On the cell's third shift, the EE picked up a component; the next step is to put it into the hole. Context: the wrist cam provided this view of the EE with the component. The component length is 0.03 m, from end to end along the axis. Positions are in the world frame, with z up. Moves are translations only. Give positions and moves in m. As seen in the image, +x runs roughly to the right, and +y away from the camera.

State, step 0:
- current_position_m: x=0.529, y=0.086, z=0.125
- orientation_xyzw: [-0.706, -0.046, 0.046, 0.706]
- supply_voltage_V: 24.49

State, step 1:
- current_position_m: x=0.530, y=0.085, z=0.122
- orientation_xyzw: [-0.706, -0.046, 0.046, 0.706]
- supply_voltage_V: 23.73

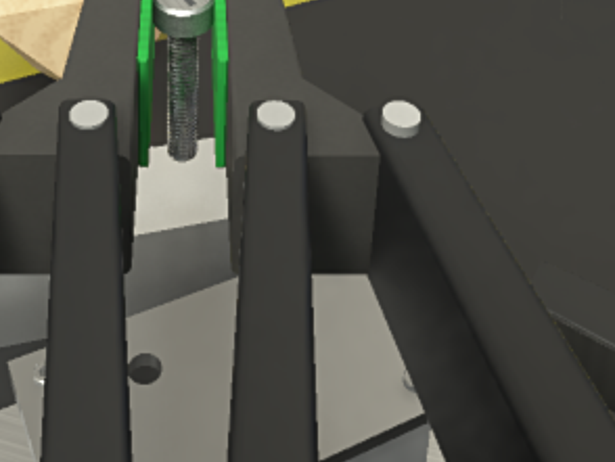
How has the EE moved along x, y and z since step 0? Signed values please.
x=0.001, y=-0.001, z=-0.003

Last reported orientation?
[-0.706, -0.046, 0.046, 0.706]

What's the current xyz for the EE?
x=0.530, y=0.085, z=0.122
